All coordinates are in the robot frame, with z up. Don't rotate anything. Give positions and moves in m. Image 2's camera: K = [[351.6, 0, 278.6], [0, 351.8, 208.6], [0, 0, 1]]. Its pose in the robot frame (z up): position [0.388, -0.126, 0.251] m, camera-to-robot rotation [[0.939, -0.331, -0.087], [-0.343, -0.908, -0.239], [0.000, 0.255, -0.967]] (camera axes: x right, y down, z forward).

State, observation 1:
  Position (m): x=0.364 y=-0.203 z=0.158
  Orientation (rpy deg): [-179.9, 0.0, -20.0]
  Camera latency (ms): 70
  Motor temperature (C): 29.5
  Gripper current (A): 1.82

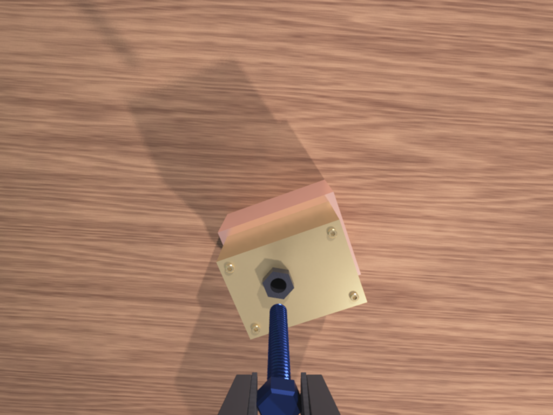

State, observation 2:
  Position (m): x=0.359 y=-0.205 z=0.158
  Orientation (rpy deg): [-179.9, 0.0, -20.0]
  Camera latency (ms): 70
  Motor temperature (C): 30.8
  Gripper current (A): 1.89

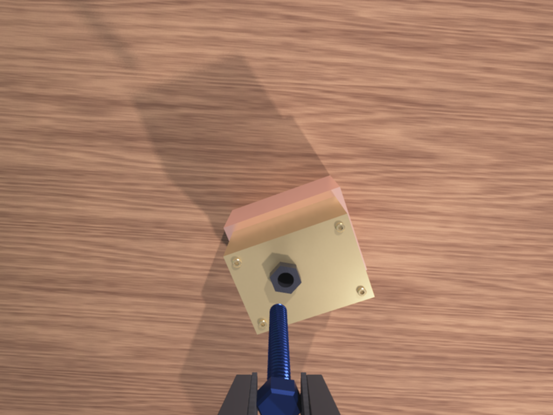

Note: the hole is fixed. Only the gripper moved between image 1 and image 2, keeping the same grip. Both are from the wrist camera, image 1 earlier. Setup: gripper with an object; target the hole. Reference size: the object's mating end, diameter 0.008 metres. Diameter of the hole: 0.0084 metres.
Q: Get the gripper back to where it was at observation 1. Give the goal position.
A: x=0.364 y=-0.203 z=0.158

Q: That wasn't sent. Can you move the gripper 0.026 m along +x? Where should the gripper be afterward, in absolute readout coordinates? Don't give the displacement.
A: x=0.385 y=-0.205 z=0.158
